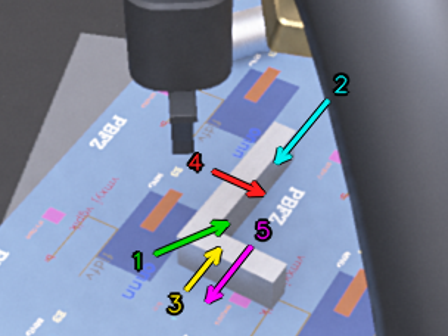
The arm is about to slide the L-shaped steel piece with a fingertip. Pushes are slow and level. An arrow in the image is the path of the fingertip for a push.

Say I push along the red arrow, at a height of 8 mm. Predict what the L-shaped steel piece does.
It slides, and turns clockwise by about 25° (seen from above).
